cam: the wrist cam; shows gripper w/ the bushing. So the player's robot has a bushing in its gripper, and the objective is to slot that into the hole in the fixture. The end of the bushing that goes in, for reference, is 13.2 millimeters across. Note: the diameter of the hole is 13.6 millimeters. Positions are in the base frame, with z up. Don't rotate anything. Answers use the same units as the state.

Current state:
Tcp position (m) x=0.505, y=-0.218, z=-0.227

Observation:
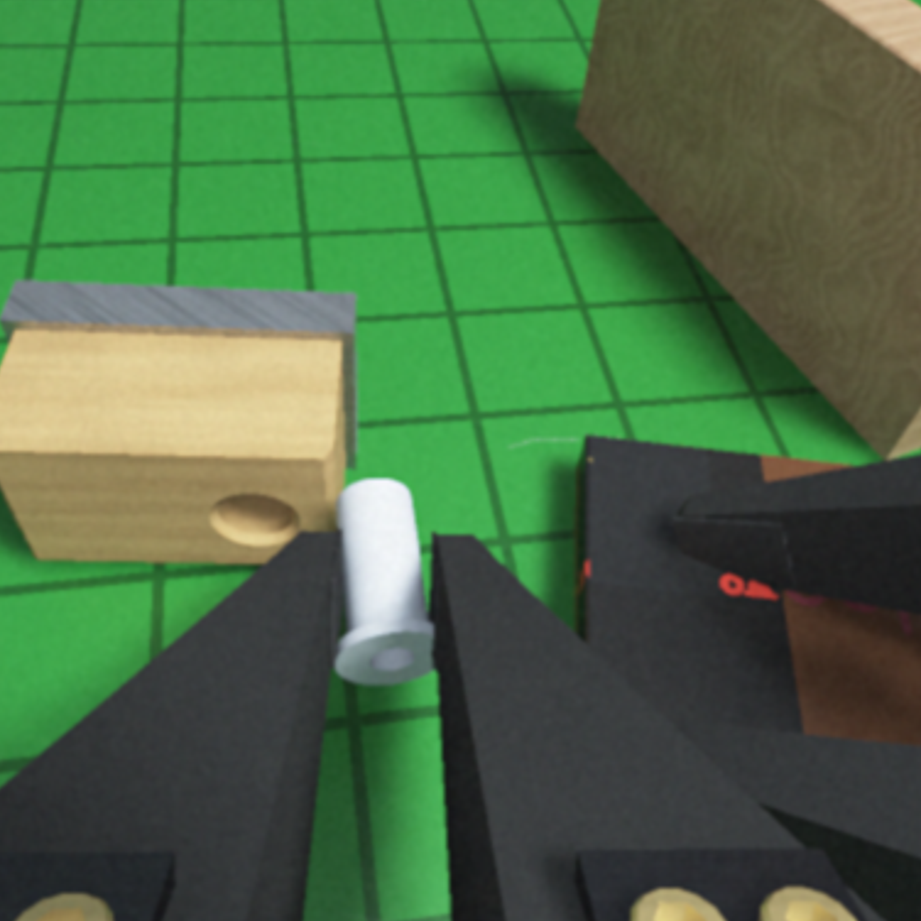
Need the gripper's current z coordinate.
-0.227 m
